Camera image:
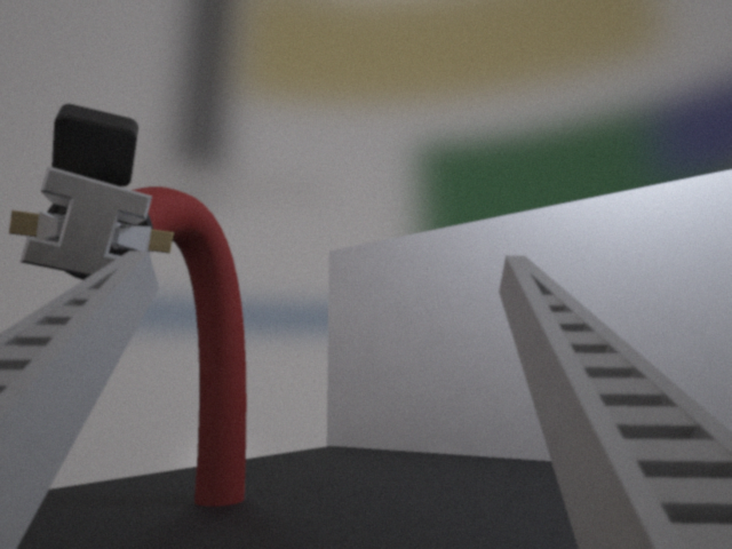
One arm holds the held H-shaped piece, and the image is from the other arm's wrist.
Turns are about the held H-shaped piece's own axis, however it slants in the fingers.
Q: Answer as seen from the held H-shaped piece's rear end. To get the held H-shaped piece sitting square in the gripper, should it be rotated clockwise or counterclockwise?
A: clockwise

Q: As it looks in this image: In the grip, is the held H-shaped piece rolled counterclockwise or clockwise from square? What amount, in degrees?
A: 6.8 deg clockwise

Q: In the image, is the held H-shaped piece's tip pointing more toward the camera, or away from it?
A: toward

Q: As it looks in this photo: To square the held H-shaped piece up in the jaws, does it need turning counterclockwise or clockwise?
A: counterclockwise

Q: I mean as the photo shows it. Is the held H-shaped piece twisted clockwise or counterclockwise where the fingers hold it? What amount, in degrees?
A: 6.8 deg clockwise
